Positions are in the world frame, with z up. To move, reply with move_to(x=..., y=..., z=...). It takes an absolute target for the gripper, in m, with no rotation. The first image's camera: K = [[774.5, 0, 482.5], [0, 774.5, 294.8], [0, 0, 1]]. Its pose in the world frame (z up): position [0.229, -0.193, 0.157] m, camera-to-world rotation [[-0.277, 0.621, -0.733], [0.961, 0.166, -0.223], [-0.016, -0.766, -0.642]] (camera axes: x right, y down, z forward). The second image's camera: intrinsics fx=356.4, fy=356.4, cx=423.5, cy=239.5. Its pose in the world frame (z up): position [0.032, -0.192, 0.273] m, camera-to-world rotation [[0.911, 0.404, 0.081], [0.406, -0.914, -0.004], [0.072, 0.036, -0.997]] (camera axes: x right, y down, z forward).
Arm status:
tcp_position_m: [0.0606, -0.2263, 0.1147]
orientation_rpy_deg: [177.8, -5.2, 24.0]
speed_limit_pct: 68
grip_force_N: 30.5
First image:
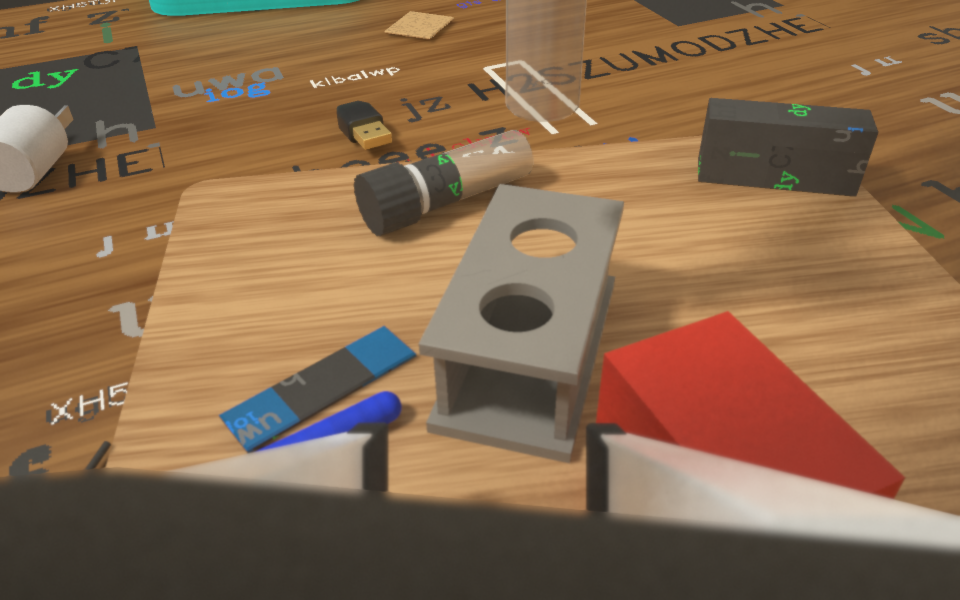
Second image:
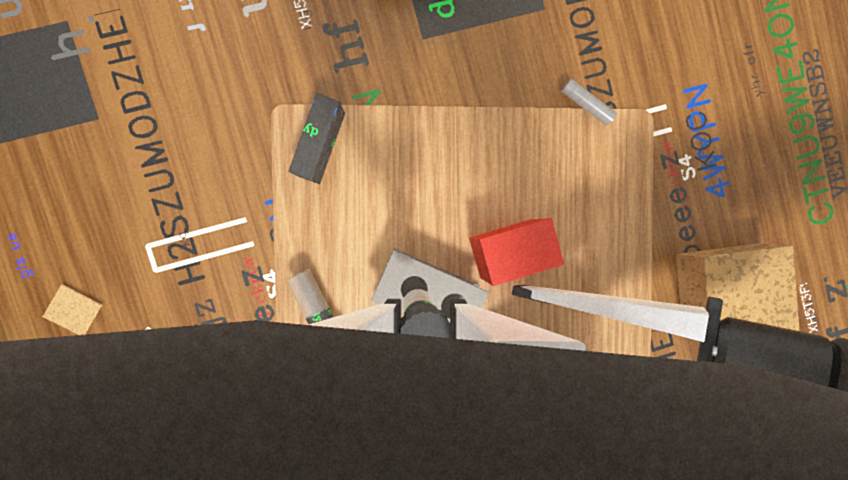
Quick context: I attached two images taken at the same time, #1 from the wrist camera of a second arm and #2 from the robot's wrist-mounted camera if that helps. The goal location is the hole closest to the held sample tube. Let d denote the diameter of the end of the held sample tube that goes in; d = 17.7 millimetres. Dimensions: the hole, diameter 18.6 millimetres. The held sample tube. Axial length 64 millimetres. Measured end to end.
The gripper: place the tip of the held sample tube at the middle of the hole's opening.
move_to(x=0.0597, y=-0.2248, z=0.0756)
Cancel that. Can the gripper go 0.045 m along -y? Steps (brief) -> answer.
Now at [0.0606, -0.2263, 0.1147]
Move by [0.0000, -0.0450, 0.0000]
x: 0.0606 + 0.0000 = 0.0606
y: -0.2263 - 0.0450 = -0.2713
z: 0.1147 + 0.0000 = 0.1147
Answer: move_to(x=0.0606, y=-0.2713, z=0.1147)
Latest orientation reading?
[177.8, -5.2, 24.0]
